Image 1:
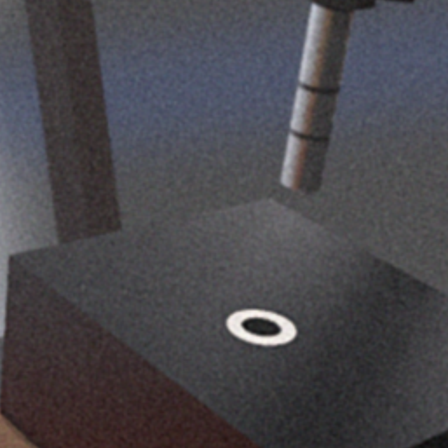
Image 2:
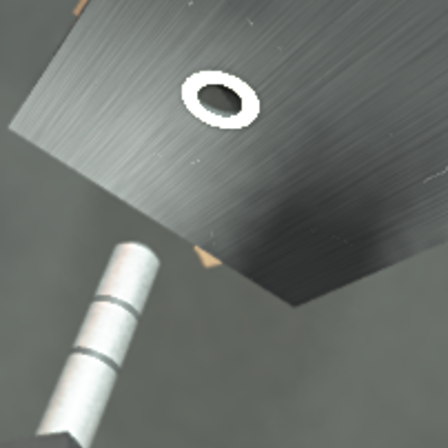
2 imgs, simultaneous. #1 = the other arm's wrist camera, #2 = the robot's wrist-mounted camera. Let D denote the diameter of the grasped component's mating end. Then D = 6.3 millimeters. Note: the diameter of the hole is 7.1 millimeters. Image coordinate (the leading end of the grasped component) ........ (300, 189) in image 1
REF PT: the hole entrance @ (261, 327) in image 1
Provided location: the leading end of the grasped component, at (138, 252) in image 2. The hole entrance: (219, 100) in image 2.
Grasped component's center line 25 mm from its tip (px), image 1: (328, 33)
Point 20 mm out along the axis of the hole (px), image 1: (279, 219)
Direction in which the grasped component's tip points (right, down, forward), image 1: [-0.14, 0.91, 0.39]
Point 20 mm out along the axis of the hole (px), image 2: (175, 203)
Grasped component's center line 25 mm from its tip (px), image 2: (69, 424)
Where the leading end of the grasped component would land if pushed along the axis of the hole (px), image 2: (201, 110)
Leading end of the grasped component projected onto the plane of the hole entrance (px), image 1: (274, 339)
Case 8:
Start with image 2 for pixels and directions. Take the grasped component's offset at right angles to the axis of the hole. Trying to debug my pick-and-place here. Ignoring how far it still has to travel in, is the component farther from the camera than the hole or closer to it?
Farther
